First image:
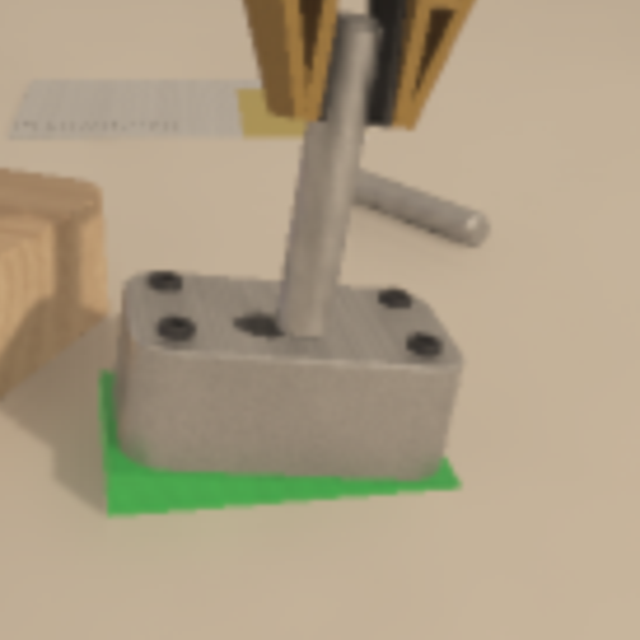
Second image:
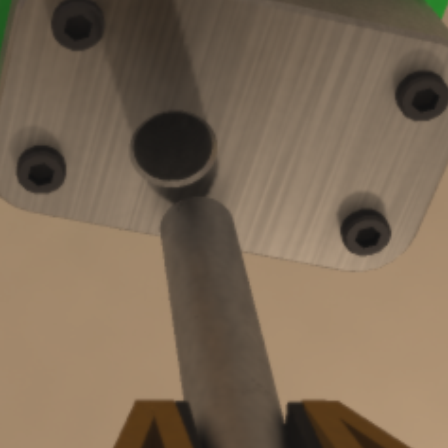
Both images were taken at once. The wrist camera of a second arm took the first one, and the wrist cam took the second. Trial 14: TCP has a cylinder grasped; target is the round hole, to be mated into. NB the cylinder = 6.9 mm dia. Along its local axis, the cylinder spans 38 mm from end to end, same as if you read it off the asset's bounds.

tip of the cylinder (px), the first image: [301, 332]
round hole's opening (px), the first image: [262, 324]
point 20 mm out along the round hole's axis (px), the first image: [285, 172]
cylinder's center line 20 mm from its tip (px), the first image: [327, 176]
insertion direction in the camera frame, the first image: [-0.15, 0.88, 0.44]
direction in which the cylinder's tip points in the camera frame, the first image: [-0.15, 0.88, 0.44]
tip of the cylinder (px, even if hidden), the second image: [195, 221]
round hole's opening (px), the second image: [173, 149]
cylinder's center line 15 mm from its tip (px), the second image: [216, 326]
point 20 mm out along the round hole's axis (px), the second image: [197, 283]
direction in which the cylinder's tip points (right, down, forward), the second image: [-0.01, -0.43, 0.90]
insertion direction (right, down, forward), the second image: [-0.01, -0.43, 0.90]
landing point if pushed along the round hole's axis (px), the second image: [193, 211]
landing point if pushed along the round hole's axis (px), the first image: [299, 346]
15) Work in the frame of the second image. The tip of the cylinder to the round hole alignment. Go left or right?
left
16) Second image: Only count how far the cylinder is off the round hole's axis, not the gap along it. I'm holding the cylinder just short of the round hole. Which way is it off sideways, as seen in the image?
Right.
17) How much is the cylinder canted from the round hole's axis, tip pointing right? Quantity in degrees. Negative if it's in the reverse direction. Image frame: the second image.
0
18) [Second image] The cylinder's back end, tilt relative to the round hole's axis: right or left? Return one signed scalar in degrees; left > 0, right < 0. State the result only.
0
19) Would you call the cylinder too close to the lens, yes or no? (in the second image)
No
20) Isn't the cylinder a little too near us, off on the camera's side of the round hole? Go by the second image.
No
